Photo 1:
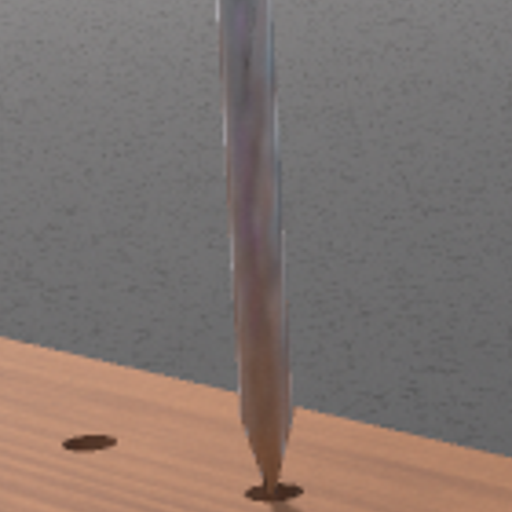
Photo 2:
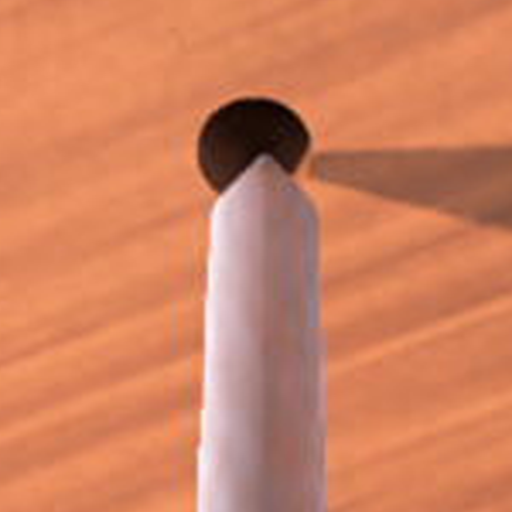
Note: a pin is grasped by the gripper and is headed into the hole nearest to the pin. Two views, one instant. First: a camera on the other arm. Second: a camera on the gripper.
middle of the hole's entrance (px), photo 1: (273, 492)
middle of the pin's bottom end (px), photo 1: (271, 493)
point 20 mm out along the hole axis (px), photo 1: (259, 241)
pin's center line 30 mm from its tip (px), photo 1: (250, 110)
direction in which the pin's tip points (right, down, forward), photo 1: [0.04, 0.95, 0.32]
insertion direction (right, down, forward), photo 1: [0.04, 0.95, 0.31]
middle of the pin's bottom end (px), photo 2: (265, 161)
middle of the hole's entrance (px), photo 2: (254, 152)
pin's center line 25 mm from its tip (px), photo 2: (262, 454)
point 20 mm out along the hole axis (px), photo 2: (243, 376)
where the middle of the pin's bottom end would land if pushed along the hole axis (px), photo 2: (265, 160)
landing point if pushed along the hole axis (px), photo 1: (271, 494)
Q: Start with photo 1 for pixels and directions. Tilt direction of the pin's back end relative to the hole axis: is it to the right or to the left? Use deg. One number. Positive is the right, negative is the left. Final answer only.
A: 0.1
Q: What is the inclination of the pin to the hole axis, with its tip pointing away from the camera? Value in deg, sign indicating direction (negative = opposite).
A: 0.7
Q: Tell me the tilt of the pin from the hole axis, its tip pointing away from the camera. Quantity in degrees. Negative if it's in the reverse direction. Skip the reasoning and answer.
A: 0.7
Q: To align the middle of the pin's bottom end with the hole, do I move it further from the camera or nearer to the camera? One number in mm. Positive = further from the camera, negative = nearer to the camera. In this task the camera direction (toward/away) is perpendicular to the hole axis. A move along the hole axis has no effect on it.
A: 0.5
